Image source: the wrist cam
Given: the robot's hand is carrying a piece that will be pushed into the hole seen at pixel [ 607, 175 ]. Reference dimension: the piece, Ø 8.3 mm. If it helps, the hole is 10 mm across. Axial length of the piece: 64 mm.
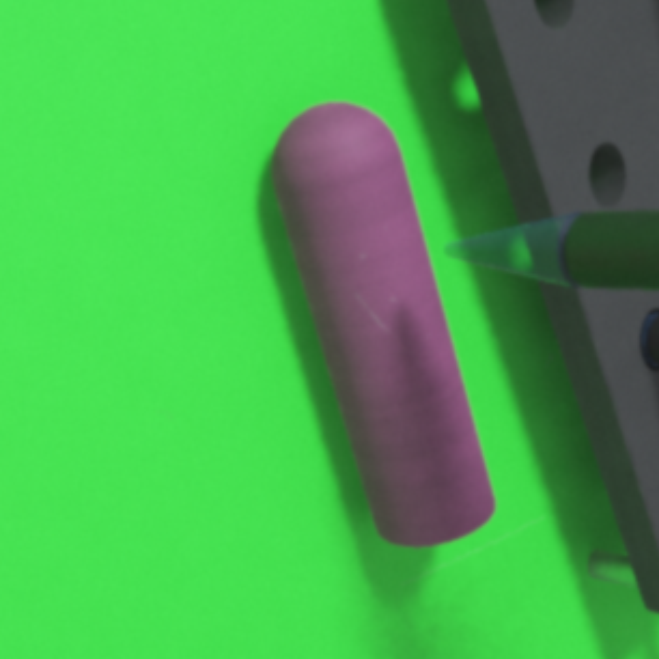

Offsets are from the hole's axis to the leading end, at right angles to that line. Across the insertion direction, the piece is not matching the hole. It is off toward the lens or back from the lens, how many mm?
Toward the lens, 48.7 mm.
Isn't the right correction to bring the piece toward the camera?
No
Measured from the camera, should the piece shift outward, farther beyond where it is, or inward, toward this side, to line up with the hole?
Outward
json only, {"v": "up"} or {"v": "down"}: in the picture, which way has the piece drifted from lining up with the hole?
{"v": "down"}
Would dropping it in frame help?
No
